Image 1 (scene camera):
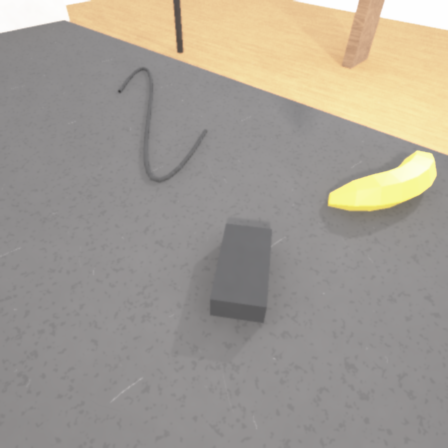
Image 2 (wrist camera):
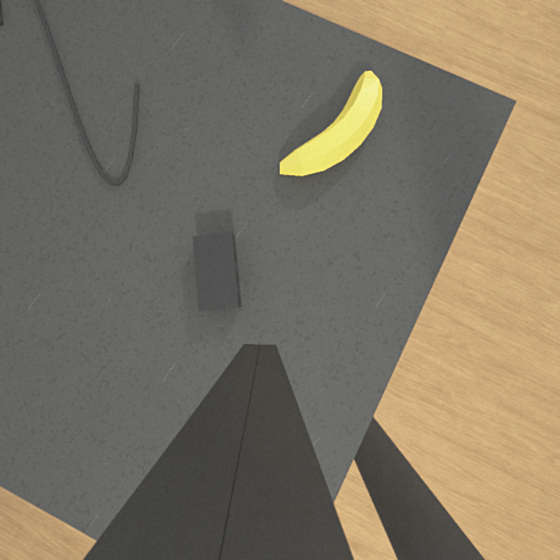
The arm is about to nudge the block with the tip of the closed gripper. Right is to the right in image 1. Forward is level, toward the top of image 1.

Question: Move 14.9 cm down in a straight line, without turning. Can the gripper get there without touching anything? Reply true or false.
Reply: true
